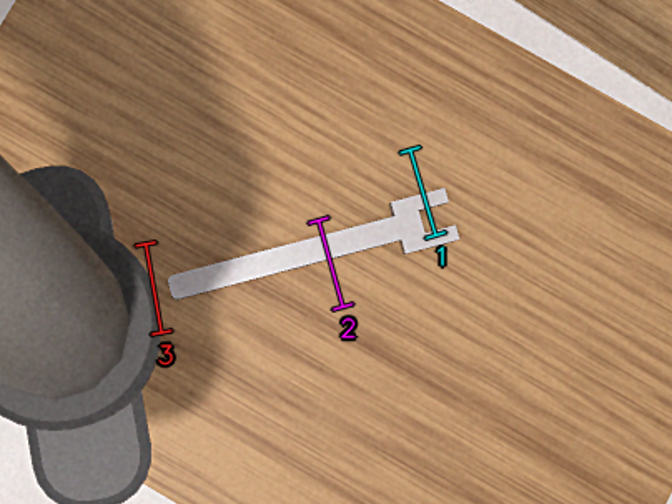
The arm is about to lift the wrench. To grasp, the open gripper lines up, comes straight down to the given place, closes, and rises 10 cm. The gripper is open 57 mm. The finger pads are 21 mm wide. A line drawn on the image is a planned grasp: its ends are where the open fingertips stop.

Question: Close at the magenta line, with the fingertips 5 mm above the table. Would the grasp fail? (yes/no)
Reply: no
